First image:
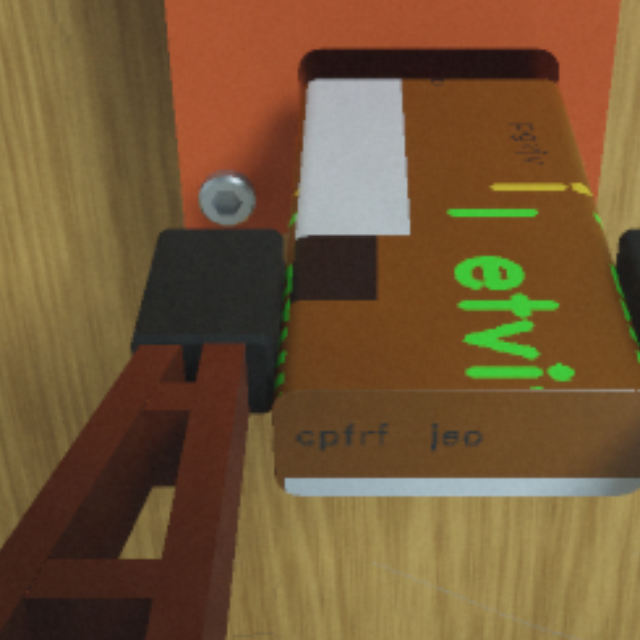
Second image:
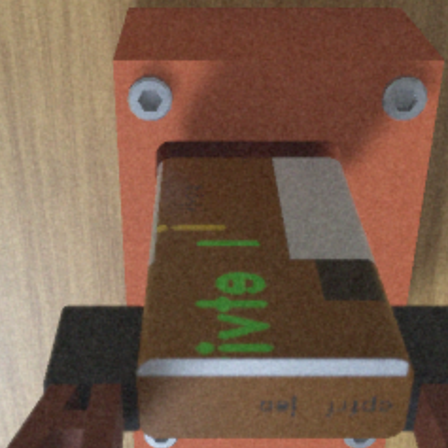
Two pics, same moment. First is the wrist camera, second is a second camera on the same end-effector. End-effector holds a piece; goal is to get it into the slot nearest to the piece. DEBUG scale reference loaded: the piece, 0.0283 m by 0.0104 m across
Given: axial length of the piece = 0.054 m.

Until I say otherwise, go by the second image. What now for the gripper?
It's lined up and straight, so push it straight in.
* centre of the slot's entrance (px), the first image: (427, 96)
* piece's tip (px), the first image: (430, 123)
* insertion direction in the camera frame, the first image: [0.00, -0.55, 0.83]
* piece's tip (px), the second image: (249, 189)
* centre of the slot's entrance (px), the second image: (247, 174)
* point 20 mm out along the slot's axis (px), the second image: (253, 230)
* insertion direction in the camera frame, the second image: [0.00, -0.55, 0.83]
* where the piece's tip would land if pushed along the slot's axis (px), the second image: (247, 173)
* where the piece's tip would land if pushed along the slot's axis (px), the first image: (427, 98)
